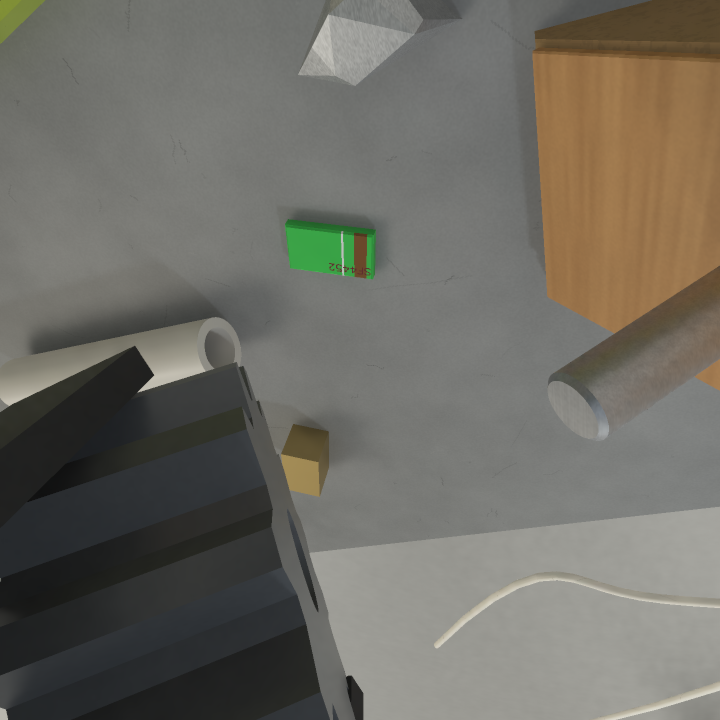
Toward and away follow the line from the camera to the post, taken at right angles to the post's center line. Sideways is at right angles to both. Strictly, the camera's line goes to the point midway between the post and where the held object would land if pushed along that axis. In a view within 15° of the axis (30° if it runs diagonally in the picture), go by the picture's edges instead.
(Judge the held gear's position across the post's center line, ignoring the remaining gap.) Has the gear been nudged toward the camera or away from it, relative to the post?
Toward it
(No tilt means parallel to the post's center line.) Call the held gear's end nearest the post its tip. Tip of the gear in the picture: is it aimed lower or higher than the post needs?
lower
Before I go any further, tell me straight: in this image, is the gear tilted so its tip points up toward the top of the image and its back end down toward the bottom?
No
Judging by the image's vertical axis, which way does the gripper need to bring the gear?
Down
